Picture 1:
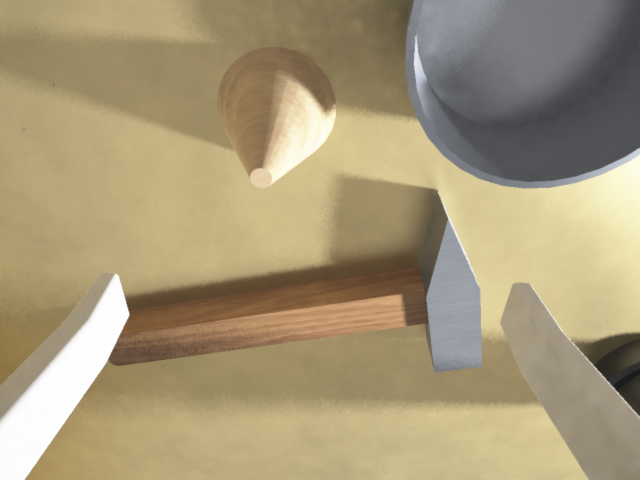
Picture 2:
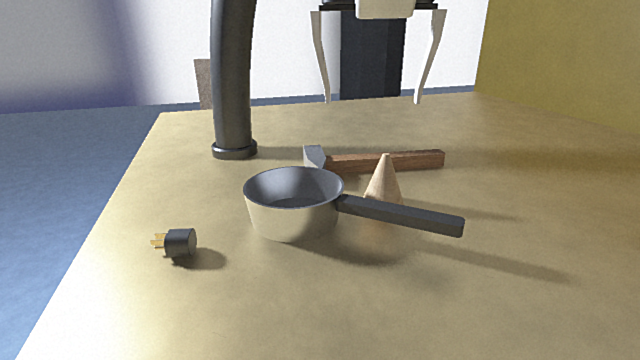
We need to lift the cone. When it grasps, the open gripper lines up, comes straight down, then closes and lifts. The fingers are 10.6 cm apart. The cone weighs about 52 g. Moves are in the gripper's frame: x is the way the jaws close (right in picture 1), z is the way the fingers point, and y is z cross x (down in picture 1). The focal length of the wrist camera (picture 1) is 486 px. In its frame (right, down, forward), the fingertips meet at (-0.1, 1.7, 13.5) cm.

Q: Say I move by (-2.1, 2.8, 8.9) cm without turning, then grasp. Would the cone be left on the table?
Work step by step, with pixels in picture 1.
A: Open fingertips: (156, 210) and (387, 216)
Their height above the table: 5.5 cm
Way in: clear.
Between the pads: nothing. They close 1.0 cm to the side of it.
Answer: Yes.

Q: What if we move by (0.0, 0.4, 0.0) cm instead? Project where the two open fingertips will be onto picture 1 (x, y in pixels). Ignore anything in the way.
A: (126, 305) and (502, 313)

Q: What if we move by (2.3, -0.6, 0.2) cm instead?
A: (207, 276) and (592, 284)

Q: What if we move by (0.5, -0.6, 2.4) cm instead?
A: (161, 229) and (502, 237)

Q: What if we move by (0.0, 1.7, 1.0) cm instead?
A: (146, 313) and (482, 321)

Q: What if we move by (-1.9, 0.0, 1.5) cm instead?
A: (76, 261) and (428, 269)

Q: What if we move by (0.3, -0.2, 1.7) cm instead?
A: (152, 254) and (501, 262)

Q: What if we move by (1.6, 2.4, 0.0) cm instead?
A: (192, 355) and (539, 362)

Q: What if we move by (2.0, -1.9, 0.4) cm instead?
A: (190, 233) and (594, 243)
